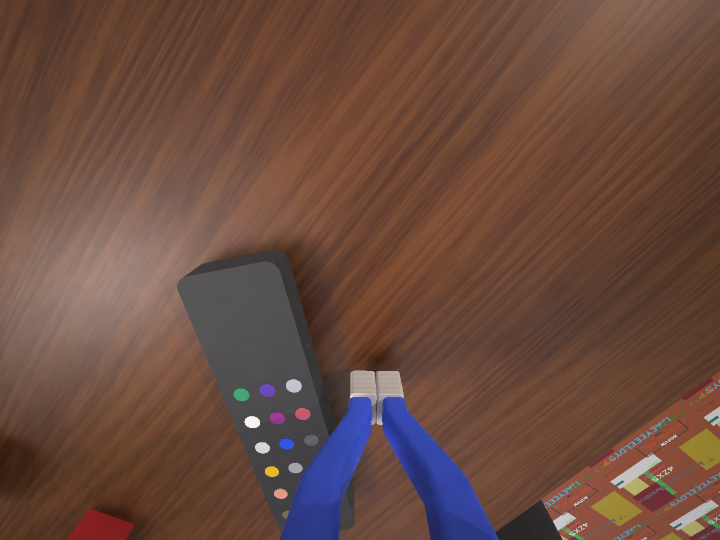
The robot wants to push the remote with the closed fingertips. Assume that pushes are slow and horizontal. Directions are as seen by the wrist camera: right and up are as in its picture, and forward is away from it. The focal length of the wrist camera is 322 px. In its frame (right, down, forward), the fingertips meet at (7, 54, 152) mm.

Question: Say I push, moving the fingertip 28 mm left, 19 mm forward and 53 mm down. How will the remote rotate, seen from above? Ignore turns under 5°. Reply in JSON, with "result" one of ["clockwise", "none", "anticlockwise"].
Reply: {"result": "clockwise"}
